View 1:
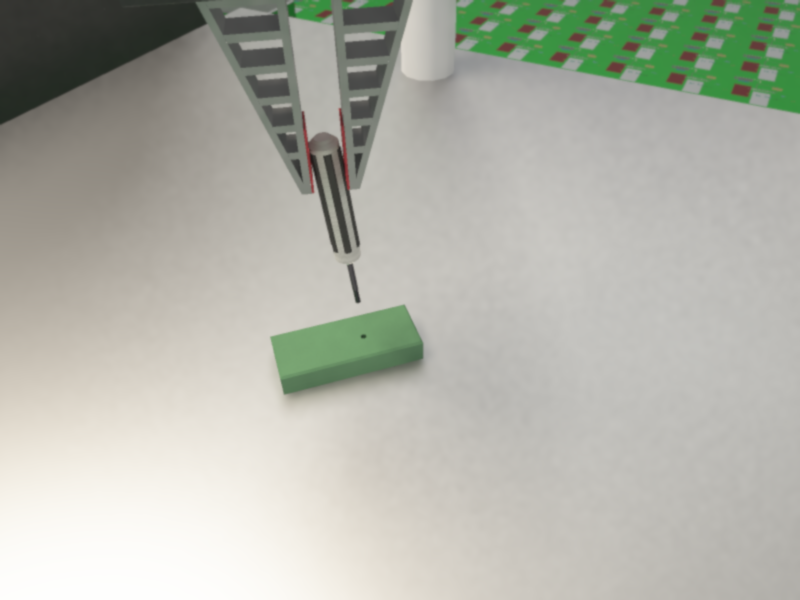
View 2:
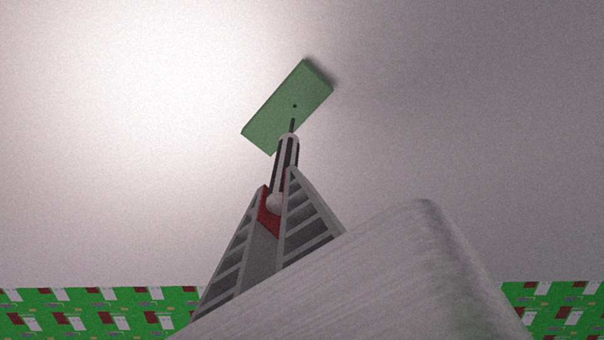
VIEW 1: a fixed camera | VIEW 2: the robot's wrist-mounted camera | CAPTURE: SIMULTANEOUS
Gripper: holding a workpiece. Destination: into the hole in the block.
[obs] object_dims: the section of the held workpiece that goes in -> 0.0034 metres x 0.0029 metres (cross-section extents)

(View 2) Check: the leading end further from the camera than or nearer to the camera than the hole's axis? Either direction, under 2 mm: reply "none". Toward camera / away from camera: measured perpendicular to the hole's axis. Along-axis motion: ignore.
none
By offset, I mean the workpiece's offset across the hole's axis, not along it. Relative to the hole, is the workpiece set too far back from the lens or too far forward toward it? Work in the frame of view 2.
Too far back from the lens, 1.1 mm.
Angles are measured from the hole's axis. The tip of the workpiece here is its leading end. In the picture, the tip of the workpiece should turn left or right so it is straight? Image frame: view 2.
left
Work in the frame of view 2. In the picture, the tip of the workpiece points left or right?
right
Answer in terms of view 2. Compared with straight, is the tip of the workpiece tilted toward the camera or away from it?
The tip is tilted 5° toward the camera.
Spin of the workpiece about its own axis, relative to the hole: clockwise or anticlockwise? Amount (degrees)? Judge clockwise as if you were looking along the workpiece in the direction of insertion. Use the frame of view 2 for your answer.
Hard to tell from this view: somewhere between 24° clockwise and 22° anticlockwise. I'd look again from closer, or from another side.
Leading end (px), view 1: (358,301)
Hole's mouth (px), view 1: (363,336)
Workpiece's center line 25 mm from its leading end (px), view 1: (350,267)
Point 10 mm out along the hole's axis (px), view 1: (362,323)
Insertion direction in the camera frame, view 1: [0.02, 0.73, 0.68]
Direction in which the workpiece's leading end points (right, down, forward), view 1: [0.10, 0.69, 0.71]
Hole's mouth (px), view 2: (294,106)
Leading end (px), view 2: (293,119)
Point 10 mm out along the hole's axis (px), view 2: (294,110)
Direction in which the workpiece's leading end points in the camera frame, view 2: [0.05, -0.56, 0.83]
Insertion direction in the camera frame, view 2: [0.00, -0.49, 0.87]
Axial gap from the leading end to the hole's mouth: 27.4 mm
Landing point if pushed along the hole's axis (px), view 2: (293,107)
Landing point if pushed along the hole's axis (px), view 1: (361,337)
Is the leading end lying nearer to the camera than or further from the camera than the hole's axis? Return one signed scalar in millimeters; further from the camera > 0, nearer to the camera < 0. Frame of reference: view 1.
-0.4
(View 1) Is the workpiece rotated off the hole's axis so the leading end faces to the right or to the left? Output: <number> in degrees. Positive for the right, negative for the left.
5
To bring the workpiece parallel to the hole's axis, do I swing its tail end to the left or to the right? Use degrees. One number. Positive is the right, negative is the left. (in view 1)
5
